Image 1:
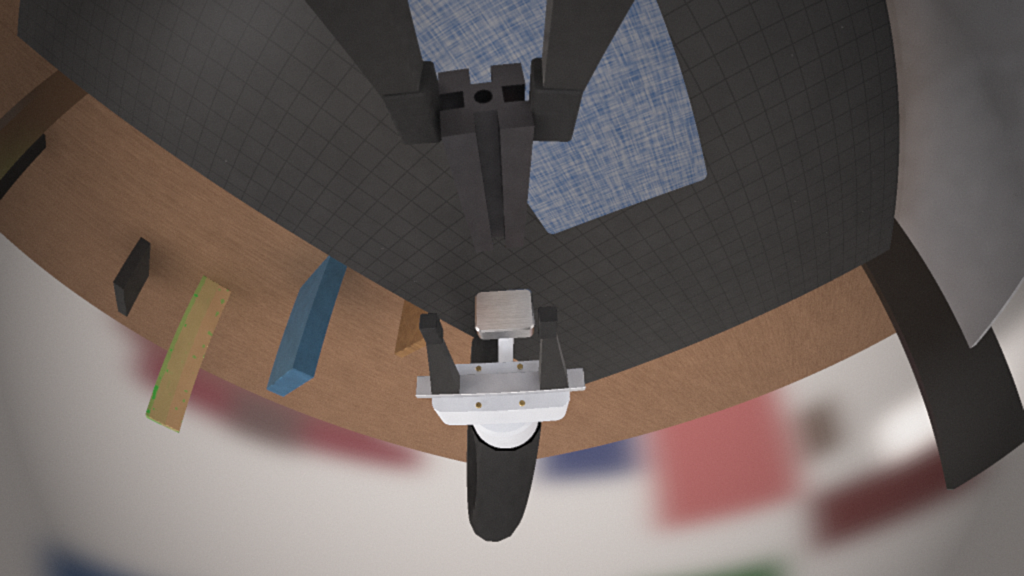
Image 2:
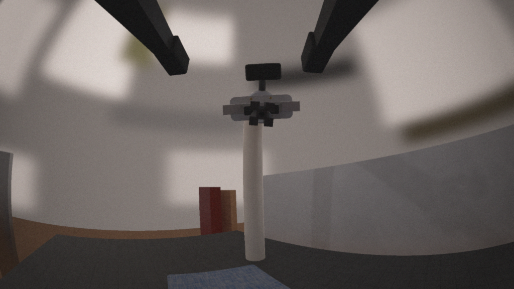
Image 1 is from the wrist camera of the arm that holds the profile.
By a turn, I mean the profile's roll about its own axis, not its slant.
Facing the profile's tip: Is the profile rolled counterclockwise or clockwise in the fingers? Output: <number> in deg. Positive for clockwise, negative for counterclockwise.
8
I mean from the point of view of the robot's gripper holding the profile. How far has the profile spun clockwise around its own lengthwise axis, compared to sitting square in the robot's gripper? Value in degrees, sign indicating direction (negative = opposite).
-8
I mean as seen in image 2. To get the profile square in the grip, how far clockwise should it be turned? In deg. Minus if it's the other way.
-8
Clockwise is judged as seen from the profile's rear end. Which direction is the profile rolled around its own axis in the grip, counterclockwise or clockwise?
Counterclockwise
